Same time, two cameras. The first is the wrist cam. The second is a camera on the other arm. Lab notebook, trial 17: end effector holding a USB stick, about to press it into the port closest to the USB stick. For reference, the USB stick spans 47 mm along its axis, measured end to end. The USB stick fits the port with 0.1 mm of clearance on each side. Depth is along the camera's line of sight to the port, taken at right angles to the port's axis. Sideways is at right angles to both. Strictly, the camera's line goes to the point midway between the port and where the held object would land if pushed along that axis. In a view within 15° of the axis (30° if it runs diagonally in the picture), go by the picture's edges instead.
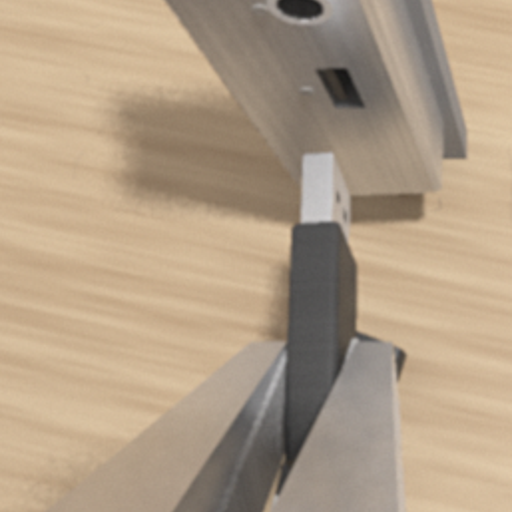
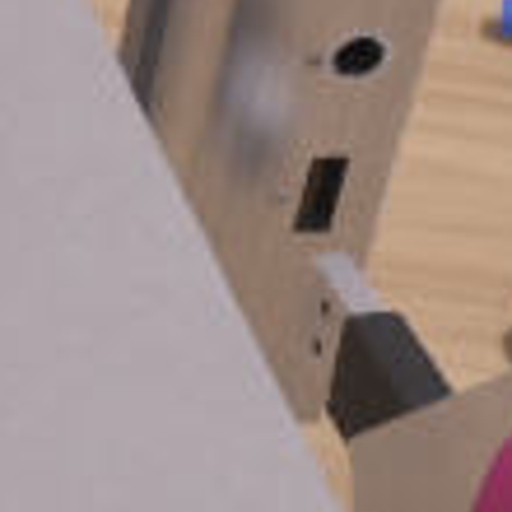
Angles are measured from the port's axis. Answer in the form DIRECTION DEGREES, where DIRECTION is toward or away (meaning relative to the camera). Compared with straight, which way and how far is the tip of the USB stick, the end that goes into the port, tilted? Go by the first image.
away 9.8

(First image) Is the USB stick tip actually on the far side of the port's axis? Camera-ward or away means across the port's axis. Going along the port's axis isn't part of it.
yes

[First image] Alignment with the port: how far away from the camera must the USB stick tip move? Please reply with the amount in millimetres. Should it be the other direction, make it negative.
-5.1

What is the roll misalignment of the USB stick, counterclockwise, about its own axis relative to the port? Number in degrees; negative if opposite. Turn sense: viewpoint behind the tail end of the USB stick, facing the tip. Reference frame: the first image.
-1.9

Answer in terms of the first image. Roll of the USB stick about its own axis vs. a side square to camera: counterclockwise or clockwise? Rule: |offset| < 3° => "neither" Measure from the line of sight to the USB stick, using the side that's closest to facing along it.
counterclockwise

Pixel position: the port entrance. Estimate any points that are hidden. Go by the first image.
[341, 89]

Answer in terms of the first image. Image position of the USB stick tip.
[327, 175]

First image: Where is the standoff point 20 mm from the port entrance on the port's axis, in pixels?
[337, 214]

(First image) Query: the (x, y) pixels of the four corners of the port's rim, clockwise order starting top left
[314, 68], [347, 67], [366, 107], [335, 109]

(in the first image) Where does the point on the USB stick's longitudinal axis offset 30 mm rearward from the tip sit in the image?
[323, 357]

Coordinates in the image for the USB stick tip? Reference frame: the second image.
[320, 296]

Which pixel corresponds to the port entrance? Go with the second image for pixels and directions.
[320, 195]

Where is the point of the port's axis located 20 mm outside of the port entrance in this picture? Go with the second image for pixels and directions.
[375, 319]

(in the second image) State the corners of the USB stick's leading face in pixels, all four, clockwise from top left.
[311, 254], [347, 251], [329, 337], [293, 339]

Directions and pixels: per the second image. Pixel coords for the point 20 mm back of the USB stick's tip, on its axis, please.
[391, 406]

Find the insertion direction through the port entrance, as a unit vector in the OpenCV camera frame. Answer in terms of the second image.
[-0.17, -0.56, 0.81]

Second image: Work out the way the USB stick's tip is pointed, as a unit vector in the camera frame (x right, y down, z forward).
[-0.24, -0.42, 0.88]

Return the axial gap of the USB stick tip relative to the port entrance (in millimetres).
11.8 mm

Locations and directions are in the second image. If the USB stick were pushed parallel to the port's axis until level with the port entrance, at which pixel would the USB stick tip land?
[289, 223]

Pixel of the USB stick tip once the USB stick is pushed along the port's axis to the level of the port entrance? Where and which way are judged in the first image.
[329, 104]

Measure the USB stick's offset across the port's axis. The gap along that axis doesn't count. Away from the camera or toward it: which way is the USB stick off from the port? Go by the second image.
away
